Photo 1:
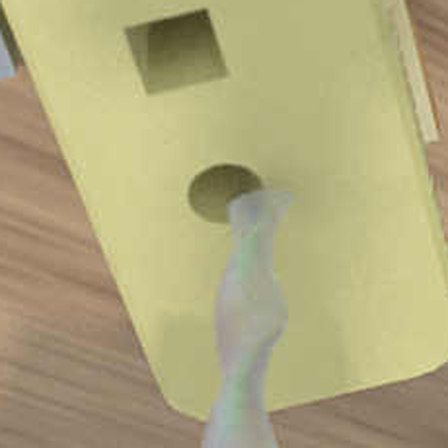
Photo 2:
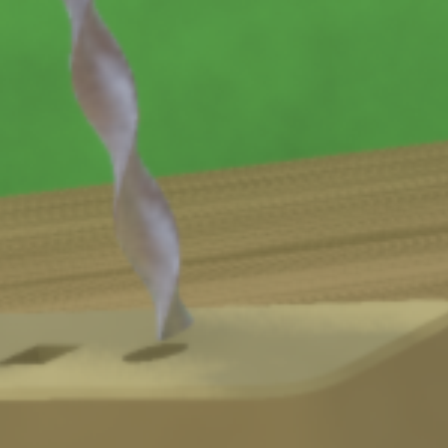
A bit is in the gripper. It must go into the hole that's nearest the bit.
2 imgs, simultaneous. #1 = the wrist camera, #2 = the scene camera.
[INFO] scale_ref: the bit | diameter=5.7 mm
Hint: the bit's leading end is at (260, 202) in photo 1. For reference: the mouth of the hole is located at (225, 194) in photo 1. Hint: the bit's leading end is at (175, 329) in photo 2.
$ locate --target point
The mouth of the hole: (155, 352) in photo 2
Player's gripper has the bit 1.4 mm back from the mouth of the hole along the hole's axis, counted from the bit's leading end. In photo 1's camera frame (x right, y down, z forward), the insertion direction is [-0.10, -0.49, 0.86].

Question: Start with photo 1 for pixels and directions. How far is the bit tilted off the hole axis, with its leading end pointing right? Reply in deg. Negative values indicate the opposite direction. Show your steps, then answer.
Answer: Leading end at (260, 202)
20 mm back along its center line: (246, 389)
If it were straight, that would be at (275, 386)
The difference has a component of 28.7 px left
At about 14.24 px/mm, that's 28.7 / 14.24 = 2.0 mm
Its rear end leans asin(2.0 / 20) = 6° that way, so its leading end points right
=> 6
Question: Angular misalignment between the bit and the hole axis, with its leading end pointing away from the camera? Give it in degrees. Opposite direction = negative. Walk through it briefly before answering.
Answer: Leading end at (260, 202)
20 mm back along its center line: (246, 389)
If it were straight, that would be at (275, 386)
The difference has a component of 1.2 px away from the camera
At about 10.23 px/mm, that's 1.2 / 10.23 = 0.1 mm
Its rear end leans asin(0.1 / 20) = 0° that way
=> 0
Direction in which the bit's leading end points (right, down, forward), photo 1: [0.00, -0.50, 0.86]
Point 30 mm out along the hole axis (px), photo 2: (89, 37)
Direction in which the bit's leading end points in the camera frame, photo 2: [0.28, 0.94, 0.21]
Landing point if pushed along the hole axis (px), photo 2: (178, 343)
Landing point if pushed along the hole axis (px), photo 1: (260, 191)
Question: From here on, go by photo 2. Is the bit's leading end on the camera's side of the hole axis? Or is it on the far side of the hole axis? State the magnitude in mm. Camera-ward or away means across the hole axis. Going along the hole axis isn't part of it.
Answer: Far side, 1.7 mm
